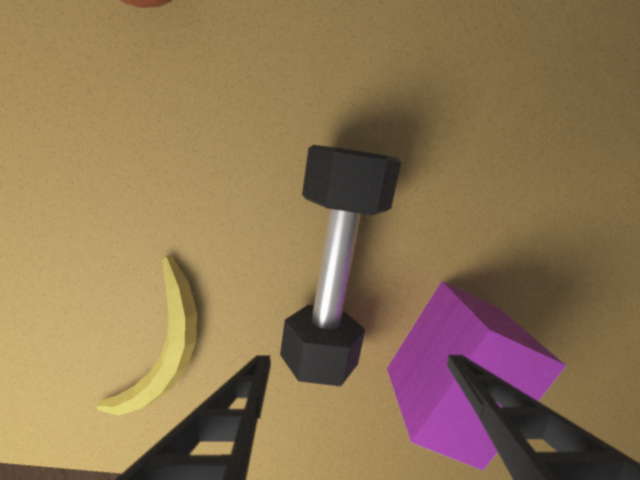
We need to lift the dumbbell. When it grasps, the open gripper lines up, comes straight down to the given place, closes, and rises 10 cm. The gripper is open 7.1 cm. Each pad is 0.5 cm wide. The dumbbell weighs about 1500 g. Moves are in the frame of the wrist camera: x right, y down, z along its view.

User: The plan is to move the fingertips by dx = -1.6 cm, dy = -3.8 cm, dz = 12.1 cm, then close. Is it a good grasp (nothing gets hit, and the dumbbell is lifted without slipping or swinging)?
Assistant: No

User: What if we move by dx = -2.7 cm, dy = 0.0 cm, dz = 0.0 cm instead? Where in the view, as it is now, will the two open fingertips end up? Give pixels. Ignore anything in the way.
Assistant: [202, 360] and [379, 360]

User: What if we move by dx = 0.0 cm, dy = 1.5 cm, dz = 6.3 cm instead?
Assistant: [286, 346] and [405, 346]

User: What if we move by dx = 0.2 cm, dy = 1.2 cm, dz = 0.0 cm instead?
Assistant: [276, 389] and [453, 388]

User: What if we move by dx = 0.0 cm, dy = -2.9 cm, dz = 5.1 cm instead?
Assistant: [284, 273] and [411, 273]

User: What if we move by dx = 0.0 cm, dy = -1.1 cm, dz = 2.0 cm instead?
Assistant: [277, 320] and [430, 320]

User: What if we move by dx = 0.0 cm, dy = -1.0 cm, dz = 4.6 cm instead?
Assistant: [283, 310] and [414, 310]

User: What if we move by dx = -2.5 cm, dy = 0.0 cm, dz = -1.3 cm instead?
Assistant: [195, 374] and [392, 373]
